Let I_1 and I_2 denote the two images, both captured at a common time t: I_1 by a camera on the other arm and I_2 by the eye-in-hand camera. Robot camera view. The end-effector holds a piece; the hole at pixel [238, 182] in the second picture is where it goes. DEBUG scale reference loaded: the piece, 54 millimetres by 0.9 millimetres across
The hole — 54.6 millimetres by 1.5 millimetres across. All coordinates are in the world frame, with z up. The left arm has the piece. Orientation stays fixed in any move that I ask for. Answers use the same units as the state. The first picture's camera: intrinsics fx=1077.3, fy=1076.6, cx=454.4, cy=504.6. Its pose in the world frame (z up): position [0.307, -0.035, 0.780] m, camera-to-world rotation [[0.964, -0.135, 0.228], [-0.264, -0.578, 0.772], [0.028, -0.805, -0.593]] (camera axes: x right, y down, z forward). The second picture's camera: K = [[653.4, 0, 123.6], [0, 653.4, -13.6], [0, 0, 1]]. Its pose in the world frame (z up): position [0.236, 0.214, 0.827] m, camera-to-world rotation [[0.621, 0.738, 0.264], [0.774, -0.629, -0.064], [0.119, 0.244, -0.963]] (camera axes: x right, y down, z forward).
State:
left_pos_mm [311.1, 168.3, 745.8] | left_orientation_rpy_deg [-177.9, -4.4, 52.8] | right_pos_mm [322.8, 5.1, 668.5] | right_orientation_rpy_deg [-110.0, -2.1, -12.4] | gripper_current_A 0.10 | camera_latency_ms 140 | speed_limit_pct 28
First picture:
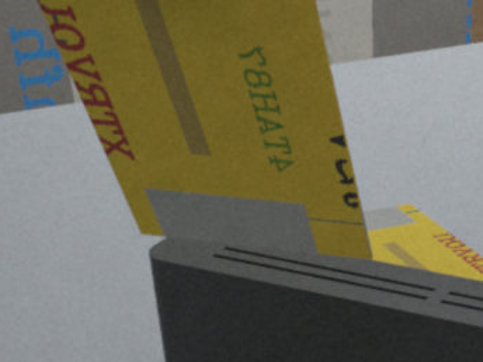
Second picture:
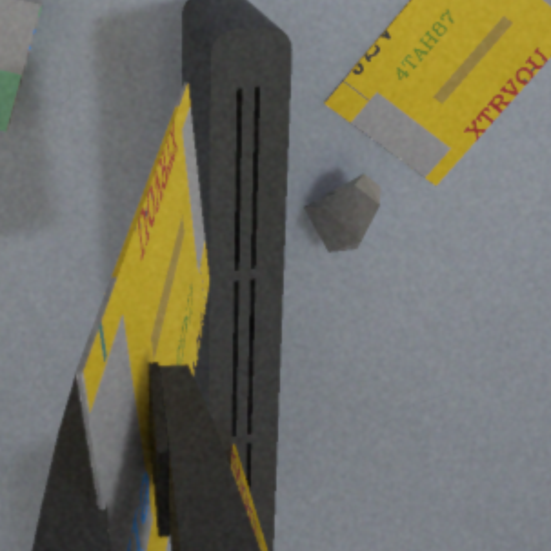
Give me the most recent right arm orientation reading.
[-110.0, -2.1, -12.4]
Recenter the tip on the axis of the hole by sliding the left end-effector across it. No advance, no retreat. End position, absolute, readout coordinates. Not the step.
[325.3, 174.8, 745.8]
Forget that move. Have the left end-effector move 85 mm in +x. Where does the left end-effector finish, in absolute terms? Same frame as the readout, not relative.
[396.1, 168.3, 745.8]
